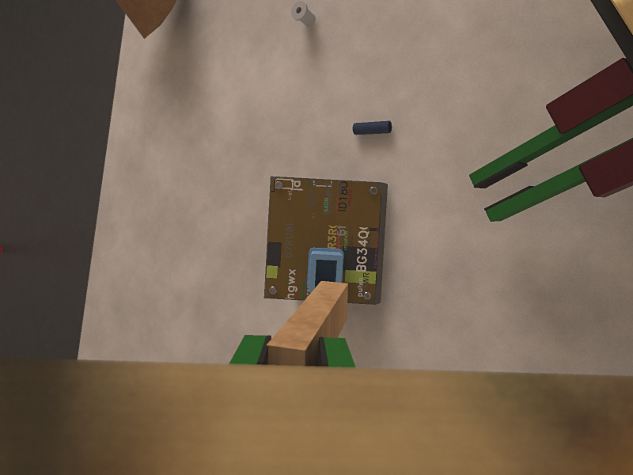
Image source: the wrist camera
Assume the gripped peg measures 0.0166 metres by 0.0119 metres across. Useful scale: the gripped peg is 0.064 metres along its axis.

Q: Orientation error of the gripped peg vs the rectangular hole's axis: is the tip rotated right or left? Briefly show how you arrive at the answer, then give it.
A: Tip at (334, 300)
50 mm back along its center line: (300, 351)
If it were straight, that would be at (339, 327)
The difference has a component of 39.0 px left
At about 3.09 px/mm, that's 39.0 / 3.09 = 12.6 mm
Its rear end leans asin(12.6 / 50) = 15° that way, so its tip points right
Final answer: right
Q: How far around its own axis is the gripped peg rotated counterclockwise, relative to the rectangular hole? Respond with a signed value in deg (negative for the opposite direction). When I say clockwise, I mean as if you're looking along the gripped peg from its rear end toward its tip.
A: +1
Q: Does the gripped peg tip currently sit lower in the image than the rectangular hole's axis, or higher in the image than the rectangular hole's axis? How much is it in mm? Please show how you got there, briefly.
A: Tip at (334, 300), rectangular hole at (325, 274)
Gap along the axis ≈ 83.6 mm
Pushed straight in, it lands at (330, 277)
Its miss has a component of 3.4 px toward the bottom of the picture
Scale that way ≈ 1.56 px/mm
Offset = 3.4 / 1.56 = 2.2 mm
Final answer: lower, 2.2 mm
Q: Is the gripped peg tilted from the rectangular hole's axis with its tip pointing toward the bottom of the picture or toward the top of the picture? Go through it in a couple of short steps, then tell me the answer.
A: Tip at (334, 300)
50 mm back along its center line: (300, 351)
If it were straight, that would be at (339, 327)
The difference has a component of 26.7 px toward the bottom of the picture
At about 3.07 px/mm, that's 26.7 / 3.07 = 8.7 mm
Its rear end leans asin(8.7 / 50) = 10° that way, so its tip points toward the top of the picture
Final answer: up
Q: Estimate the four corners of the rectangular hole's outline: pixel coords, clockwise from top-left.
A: (316, 259), (337, 260), (335, 288), (314, 287)
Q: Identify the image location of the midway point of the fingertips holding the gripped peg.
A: (294, 357)
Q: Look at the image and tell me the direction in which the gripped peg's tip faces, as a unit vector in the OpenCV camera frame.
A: [0.26, -0.20, 0.94]
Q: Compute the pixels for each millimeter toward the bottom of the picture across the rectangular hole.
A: 1.6
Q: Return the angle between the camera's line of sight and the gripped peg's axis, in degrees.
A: 24°
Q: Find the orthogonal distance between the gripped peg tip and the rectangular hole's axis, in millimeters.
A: 3.5 mm
